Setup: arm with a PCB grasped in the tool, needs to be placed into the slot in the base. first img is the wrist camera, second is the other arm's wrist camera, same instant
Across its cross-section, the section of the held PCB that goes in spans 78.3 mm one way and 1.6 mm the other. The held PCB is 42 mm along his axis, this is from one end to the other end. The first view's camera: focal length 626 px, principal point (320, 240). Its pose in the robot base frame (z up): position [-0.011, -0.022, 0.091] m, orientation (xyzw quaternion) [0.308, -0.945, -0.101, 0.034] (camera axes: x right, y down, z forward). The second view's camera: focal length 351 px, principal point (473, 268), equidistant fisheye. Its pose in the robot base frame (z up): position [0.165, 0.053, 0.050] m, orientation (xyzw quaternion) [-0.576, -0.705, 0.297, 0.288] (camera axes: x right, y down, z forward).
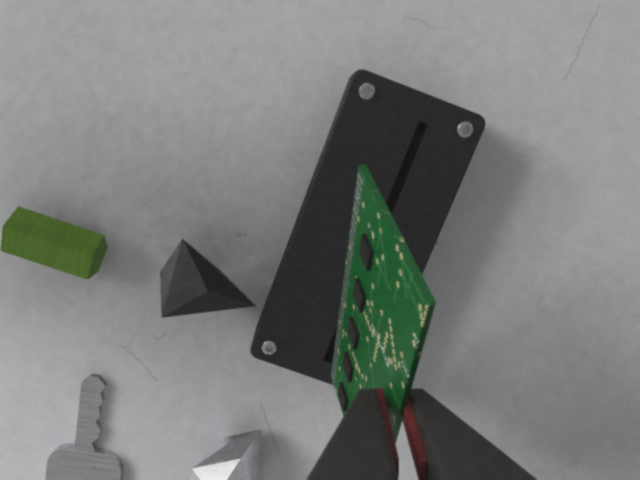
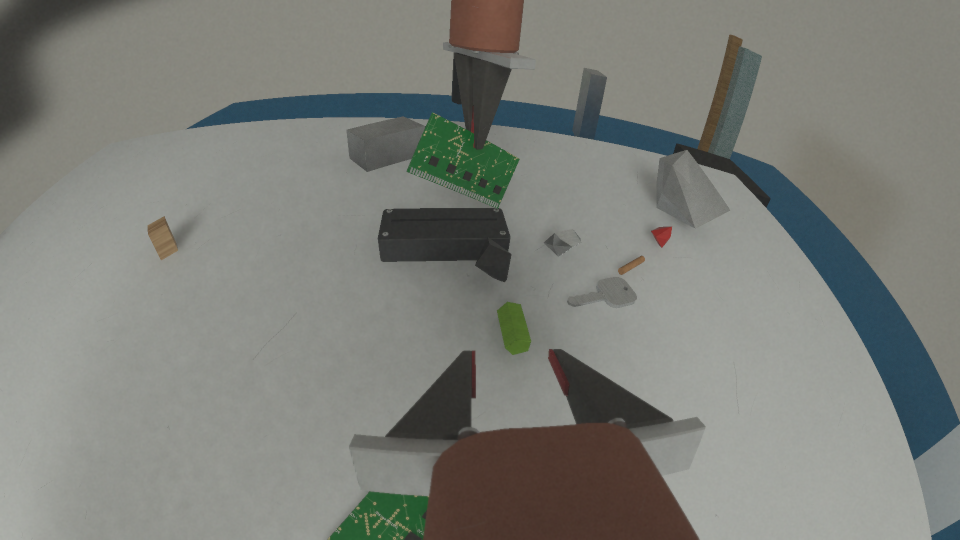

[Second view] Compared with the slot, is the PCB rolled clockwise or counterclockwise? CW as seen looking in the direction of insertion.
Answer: counterclockwise
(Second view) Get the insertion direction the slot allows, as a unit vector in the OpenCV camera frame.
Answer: [-0.06, 0.75, 0.66]
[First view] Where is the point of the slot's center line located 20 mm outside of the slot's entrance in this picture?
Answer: (379, 263)
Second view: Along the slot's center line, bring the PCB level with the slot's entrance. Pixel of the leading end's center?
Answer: (454, 225)
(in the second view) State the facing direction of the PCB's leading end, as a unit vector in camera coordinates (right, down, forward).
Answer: [-0.40, 0.90, 0.20]
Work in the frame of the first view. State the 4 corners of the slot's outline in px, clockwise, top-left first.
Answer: (418, 122), (427, 126), (332, 361), (323, 358)
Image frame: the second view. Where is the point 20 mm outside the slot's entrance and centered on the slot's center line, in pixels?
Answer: (444, 196)
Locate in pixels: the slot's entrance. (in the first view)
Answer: (373, 247)
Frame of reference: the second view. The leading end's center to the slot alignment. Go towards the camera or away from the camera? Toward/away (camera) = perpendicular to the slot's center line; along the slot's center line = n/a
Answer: away
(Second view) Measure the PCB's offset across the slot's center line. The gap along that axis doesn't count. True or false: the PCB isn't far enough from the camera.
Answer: True
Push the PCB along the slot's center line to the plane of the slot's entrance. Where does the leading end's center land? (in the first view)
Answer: (341, 260)
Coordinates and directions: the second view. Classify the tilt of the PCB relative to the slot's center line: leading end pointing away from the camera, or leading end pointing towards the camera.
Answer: towards
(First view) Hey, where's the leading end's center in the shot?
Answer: (345, 286)
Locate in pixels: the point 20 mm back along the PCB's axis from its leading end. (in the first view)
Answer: (368, 346)
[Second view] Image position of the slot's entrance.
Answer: (444, 219)
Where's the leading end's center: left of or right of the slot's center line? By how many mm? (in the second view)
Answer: 7.7 mm right
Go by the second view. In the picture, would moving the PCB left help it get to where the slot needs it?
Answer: Yes
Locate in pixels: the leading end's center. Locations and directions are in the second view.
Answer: (455, 191)
